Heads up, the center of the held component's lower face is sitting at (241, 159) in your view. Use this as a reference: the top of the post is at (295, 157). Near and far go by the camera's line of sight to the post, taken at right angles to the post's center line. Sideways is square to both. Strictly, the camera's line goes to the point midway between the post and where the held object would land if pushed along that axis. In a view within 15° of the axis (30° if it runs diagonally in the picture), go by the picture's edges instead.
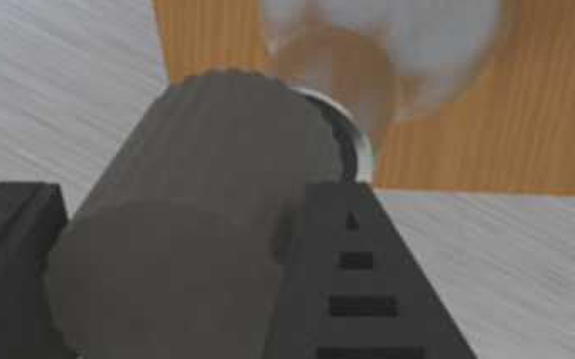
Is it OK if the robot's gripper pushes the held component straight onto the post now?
Not yet. Tilt the held component's back end 4.5° to the left and 3.2° away from the viewer, pivoting on its leading end. Shift the held component 5.1 mm to the right. Then slide it straight on.
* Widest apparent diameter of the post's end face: 158 px
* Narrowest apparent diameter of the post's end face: 128 px
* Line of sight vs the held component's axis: 33.9°
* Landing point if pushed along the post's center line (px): (254, 138)
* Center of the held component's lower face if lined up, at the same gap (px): (283, 179)
